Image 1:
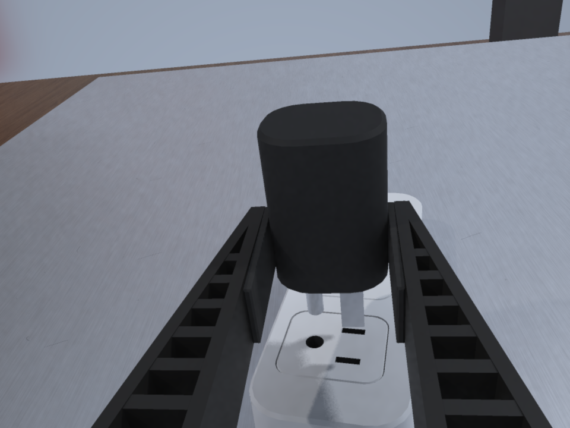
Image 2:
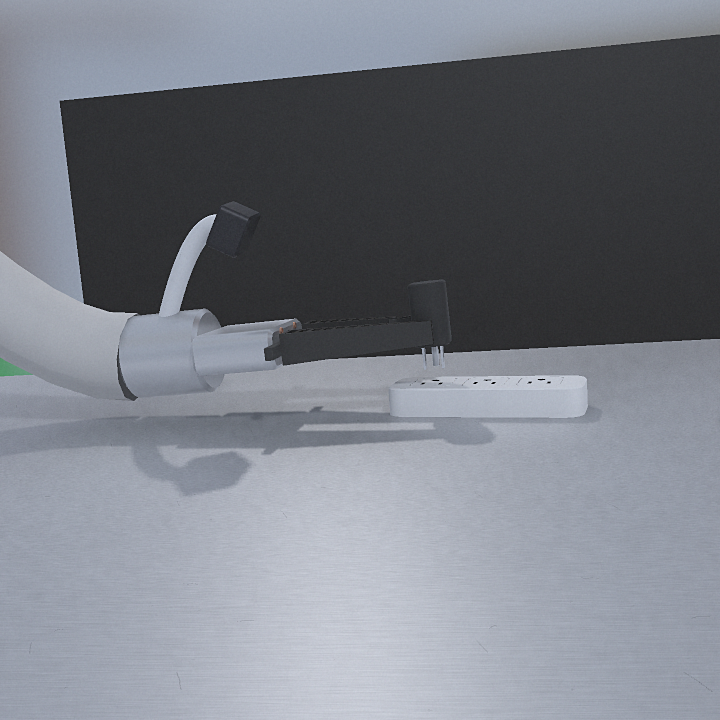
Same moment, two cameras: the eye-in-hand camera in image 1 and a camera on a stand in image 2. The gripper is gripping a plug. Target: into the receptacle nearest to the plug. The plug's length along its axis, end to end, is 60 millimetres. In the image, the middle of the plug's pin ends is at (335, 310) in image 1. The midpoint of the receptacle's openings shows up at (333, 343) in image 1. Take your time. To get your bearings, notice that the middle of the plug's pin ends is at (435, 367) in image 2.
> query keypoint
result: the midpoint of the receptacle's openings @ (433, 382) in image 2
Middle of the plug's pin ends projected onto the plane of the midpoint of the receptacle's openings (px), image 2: (436, 382)
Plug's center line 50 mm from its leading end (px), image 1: (323, 156)
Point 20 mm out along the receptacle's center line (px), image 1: (330, 290)
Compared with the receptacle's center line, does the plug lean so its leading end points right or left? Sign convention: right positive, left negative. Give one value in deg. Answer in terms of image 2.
3
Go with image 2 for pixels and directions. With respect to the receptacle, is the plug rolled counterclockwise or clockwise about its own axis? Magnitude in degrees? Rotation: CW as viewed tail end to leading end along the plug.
Counterclockwise, 8°
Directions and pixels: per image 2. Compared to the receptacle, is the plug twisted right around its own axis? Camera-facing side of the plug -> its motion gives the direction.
Yes
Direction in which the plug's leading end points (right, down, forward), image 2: [0.12, 0.98, 0.13]
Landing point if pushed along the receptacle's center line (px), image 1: (337, 338)
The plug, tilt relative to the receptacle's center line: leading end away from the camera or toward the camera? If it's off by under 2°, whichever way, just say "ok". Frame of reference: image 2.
ok
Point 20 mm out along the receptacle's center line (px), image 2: (431, 354)
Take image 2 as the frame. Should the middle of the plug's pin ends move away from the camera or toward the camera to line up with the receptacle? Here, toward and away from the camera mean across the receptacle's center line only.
Away
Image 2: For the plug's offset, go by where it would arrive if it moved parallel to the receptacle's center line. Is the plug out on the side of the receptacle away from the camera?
No
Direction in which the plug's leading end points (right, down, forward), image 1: [0.11, 0.85, 0.51]
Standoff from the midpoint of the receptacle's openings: 10.7 mm
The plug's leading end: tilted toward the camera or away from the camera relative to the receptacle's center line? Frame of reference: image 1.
Away
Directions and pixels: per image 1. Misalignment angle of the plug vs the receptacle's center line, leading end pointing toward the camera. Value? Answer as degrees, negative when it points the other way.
-3
